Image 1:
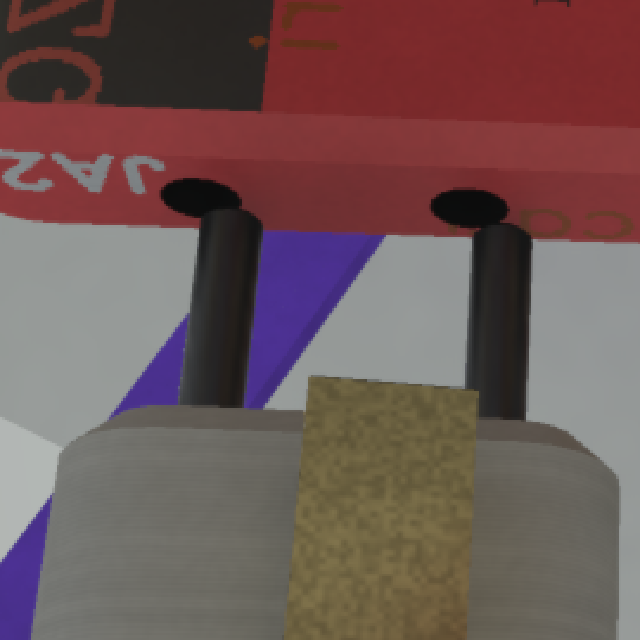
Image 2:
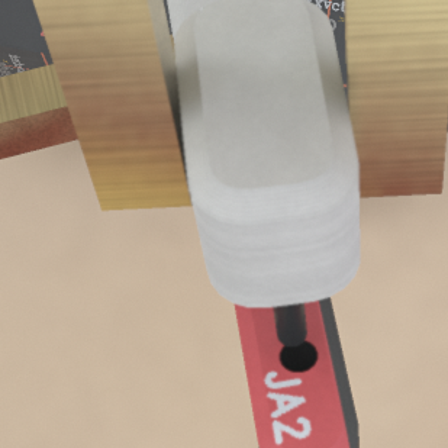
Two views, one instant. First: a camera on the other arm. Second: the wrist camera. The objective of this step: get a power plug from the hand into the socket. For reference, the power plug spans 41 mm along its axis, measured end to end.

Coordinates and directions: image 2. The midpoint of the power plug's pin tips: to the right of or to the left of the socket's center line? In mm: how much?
left, 0.2 mm

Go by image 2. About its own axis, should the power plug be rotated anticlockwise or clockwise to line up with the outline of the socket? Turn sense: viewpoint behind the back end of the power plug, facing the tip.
anticlockwise

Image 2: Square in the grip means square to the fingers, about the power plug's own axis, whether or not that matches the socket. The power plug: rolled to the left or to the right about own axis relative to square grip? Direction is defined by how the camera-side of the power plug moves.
right

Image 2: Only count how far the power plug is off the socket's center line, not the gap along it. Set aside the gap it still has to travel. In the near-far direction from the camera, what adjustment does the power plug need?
Move it nearer the camera.

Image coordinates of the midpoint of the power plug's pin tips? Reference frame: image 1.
(369, 226)

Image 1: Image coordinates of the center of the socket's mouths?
(336, 203)

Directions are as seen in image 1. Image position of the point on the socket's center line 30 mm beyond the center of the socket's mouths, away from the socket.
(300, 599)

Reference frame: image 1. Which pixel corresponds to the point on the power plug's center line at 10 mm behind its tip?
(359, 350)

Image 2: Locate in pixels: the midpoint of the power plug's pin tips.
(284, 282)

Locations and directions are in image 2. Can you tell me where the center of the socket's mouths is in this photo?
(287, 302)

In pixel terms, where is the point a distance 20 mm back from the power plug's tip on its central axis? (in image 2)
(274, 196)

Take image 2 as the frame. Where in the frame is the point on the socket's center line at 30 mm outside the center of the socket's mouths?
(272, 170)

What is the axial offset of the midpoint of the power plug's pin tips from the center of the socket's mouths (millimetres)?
1.8 mm

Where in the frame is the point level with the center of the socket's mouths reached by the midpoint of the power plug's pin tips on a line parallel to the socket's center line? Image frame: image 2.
(285, 288)

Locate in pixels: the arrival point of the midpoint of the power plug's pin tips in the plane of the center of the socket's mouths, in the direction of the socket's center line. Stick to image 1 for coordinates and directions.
(371, 204)
